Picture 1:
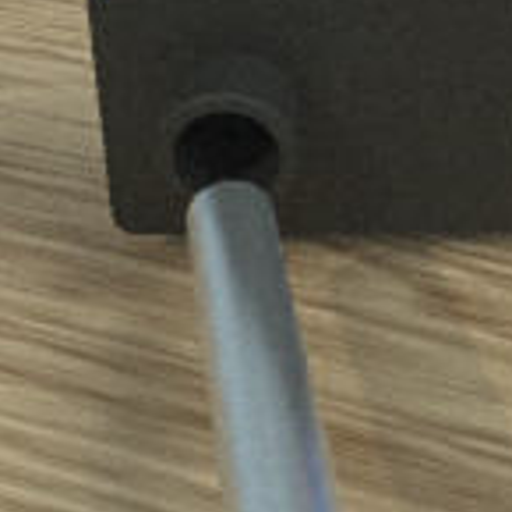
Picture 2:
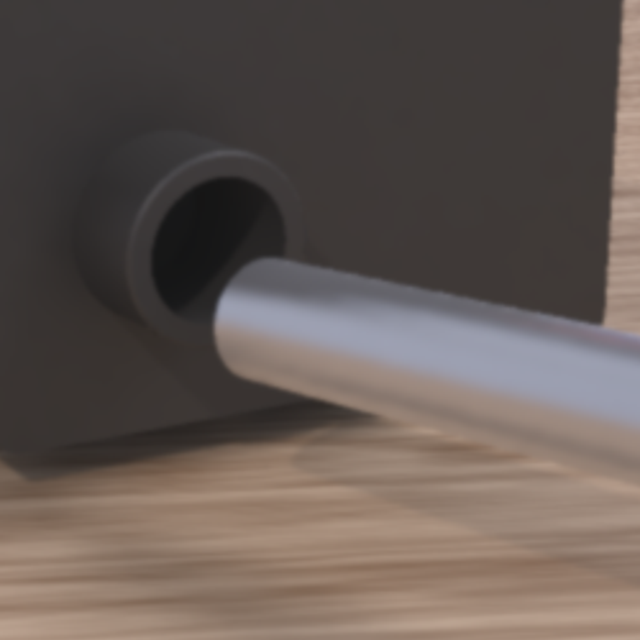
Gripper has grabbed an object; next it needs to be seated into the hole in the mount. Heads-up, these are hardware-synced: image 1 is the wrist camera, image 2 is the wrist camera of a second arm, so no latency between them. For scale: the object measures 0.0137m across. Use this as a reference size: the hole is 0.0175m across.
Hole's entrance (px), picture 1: (226, 157)
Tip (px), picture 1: (229, 218)
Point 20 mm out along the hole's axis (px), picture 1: (213, 235)
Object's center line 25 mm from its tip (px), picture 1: (248, 318)
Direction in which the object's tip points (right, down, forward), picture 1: [-0.21, -0.40, 0.89]
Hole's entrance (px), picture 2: (218, 251)
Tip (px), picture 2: (262, 319)
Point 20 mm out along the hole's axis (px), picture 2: (317, 294)
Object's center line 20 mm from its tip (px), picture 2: (397, 351)
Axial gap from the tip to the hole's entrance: 7.7 mm
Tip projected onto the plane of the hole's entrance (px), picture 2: (225, 302)
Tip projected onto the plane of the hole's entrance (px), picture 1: (234, 189)
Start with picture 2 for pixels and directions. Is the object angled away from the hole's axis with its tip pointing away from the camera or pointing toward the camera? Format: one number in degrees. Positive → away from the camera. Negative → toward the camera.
-9
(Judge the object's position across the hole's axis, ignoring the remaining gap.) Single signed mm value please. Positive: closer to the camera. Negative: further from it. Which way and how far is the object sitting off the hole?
-3.9
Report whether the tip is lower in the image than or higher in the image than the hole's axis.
Lower
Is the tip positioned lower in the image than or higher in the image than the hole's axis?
Lower
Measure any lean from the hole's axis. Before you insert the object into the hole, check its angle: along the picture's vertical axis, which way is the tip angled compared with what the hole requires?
Down
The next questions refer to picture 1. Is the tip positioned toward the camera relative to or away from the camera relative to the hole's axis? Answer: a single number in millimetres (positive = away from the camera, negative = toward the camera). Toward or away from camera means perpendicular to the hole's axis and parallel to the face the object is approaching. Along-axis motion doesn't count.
5.9
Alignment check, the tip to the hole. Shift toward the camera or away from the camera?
Toward
